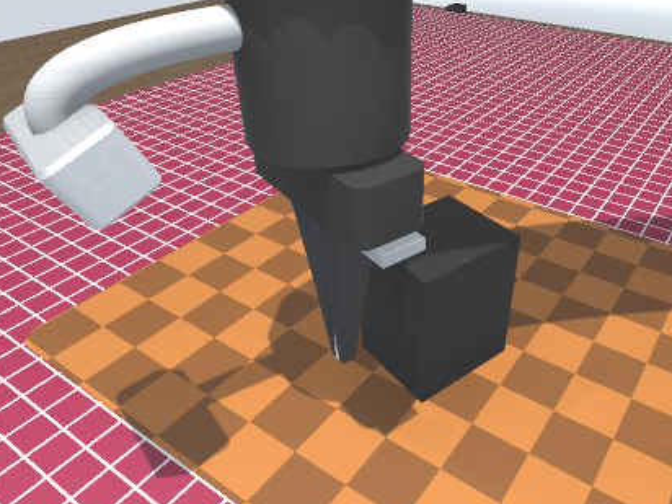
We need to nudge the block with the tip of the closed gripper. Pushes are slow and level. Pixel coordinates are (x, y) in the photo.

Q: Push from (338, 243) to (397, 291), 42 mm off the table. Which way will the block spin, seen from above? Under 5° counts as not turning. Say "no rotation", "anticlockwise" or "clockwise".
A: anticlockwise
